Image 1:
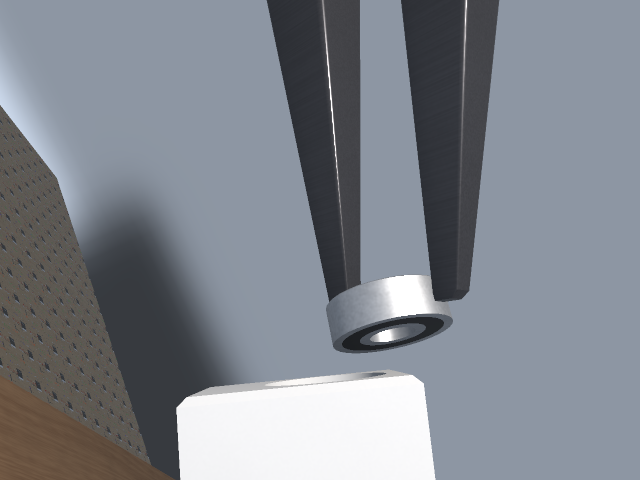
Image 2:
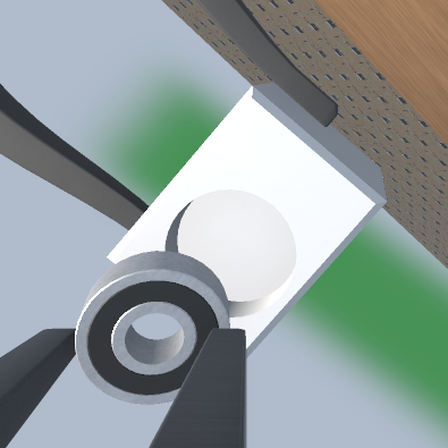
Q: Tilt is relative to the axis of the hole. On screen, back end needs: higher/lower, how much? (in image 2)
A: Higher, 6°
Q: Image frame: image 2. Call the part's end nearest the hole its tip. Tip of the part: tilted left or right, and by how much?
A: Left by 14°
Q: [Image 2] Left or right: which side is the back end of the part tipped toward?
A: Right
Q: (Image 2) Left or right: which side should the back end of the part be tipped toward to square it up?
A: Left
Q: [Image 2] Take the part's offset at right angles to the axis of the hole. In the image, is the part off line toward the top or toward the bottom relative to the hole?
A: Toward the bottom
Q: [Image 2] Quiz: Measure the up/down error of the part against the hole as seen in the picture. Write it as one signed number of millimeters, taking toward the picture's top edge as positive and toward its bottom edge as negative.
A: -11.0 mm
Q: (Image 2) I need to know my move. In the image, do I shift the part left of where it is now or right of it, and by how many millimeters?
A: Right of it, 14.1 mm
